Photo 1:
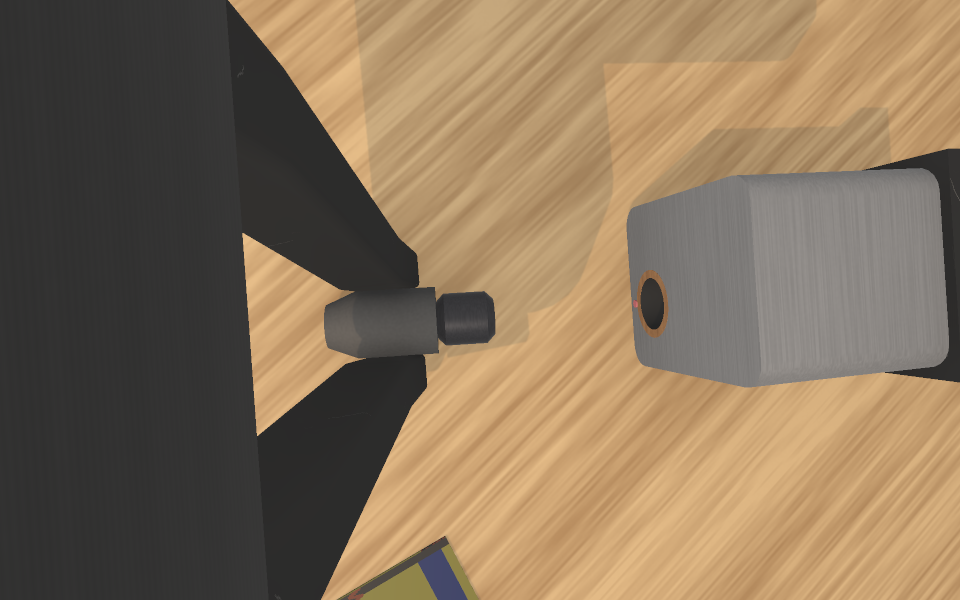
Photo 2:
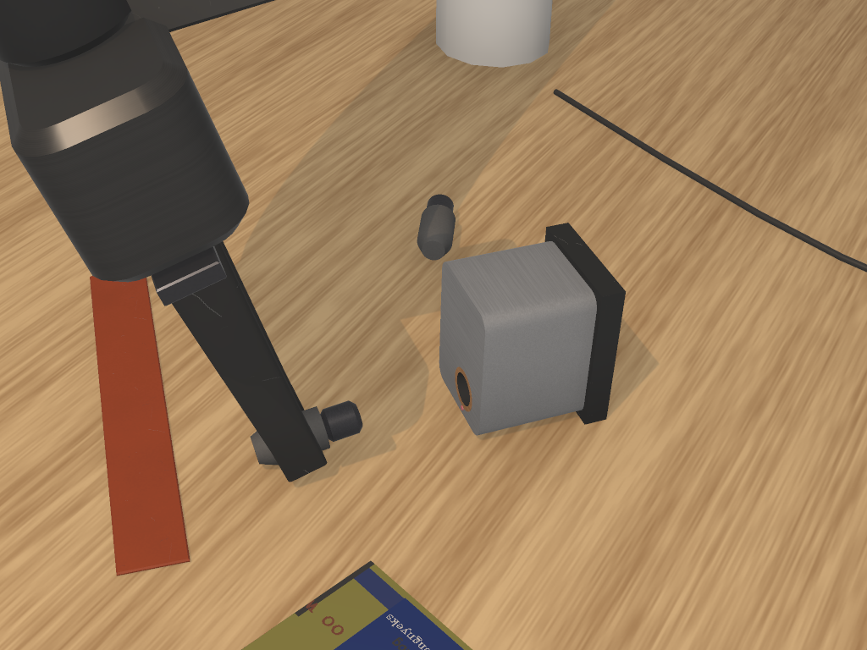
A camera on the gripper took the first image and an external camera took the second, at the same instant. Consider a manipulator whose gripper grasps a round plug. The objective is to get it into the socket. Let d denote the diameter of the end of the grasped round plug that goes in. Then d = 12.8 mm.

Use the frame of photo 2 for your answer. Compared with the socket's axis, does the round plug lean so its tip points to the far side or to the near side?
Near side
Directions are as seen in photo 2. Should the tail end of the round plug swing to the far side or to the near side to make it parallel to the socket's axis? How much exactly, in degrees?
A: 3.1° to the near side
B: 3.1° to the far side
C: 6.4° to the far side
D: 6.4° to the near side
D
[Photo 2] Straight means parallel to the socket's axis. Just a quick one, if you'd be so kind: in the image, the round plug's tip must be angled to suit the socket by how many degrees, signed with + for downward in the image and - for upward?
+5.6°
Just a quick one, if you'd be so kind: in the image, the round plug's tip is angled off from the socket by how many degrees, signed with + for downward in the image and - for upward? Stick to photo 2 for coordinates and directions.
-5.6°
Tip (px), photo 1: [493, 316]
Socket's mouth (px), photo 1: [651, 303]
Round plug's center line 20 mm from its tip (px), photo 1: [412, 321]
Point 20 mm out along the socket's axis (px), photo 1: [578, 309]
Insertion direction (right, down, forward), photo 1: [0.98, -0.07, 0.21]
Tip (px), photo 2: [358, 415]
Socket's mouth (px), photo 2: [463, 389]
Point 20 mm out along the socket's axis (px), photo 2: [414, 400]
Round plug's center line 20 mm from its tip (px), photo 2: [307, 432]
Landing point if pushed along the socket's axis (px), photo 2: [463, 390]
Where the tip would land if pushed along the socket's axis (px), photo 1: [650, 303]
